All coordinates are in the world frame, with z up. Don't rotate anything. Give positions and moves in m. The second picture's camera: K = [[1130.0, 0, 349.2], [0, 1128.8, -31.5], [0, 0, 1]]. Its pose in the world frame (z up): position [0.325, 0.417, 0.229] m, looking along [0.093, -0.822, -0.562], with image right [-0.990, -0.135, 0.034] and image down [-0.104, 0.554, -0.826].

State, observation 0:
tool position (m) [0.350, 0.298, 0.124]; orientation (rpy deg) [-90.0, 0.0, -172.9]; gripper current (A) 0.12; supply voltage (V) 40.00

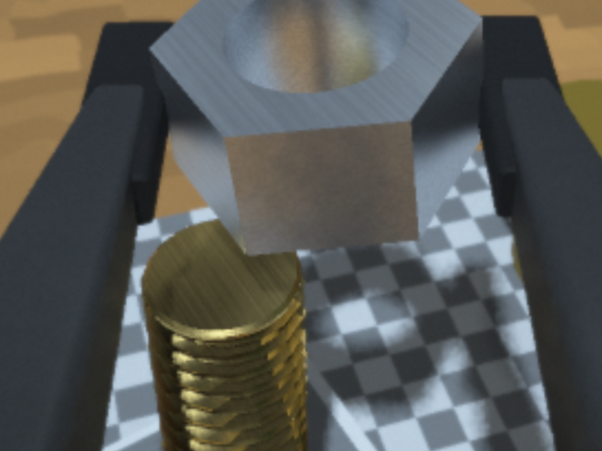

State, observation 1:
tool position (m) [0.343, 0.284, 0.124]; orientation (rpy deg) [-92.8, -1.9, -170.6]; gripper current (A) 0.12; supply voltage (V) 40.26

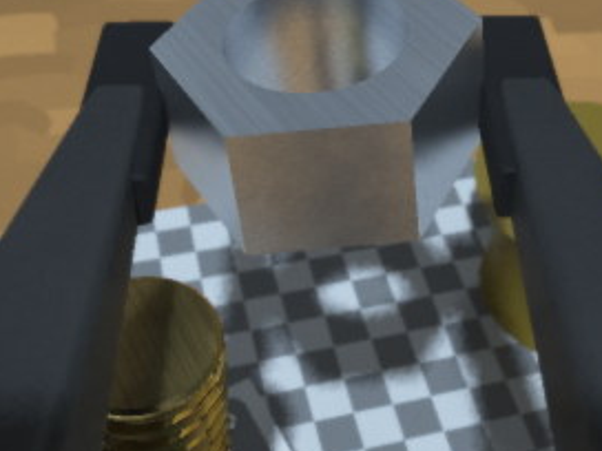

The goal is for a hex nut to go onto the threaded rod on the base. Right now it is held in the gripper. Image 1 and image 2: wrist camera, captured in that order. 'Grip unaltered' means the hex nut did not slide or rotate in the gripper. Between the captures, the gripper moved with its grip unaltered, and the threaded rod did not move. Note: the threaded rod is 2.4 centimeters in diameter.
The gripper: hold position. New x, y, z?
[0.343, 0.284, 0.124]
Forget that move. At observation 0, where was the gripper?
[0.350, 0.298, 0.124]
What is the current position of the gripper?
[0.343, 0.284, 0.124]
